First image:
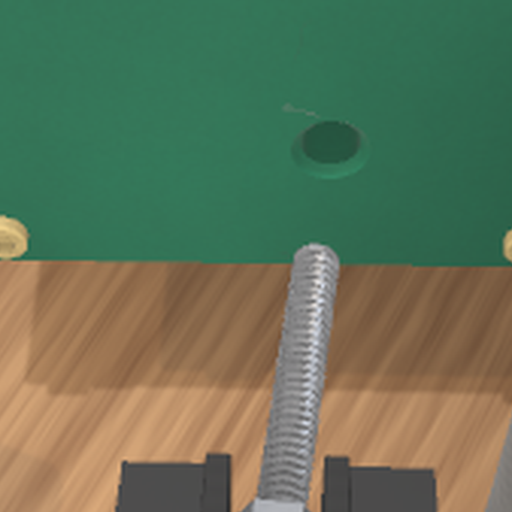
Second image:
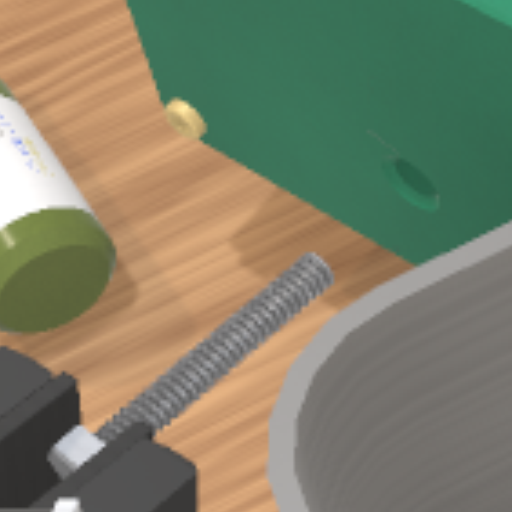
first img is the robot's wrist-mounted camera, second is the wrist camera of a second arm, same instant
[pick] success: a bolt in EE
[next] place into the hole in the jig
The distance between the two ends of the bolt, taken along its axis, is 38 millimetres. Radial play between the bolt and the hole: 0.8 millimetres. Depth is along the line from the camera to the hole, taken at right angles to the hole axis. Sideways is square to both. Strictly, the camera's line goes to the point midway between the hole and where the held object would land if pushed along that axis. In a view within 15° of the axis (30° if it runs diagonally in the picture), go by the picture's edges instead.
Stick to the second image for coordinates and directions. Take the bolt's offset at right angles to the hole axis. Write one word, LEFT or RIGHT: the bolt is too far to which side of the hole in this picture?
LEFT

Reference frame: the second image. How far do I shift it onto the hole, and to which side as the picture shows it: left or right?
1.3 mm to the right

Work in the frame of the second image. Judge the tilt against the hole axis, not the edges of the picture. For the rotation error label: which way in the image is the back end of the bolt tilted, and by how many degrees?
Left, 7°

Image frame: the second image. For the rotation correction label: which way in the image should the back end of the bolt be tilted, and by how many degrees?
Right, 7°

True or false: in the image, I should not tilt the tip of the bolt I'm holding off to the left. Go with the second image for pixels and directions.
False
